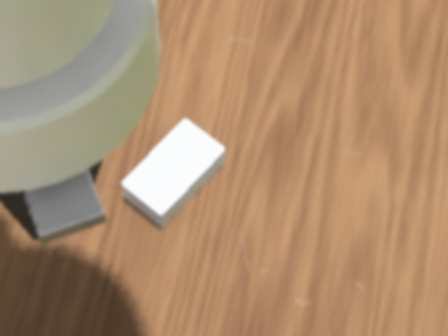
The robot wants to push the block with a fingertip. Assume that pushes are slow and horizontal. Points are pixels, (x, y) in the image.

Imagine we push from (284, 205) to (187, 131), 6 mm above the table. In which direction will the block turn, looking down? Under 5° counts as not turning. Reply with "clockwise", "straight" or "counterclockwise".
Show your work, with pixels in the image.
In the image, it goes mostly left.
The center of mass is at (174, 172).
The push's line passes above the center of mass.
Pushing left, above the center of mass, turns it counterclockwise.
Answer: counterclockwise
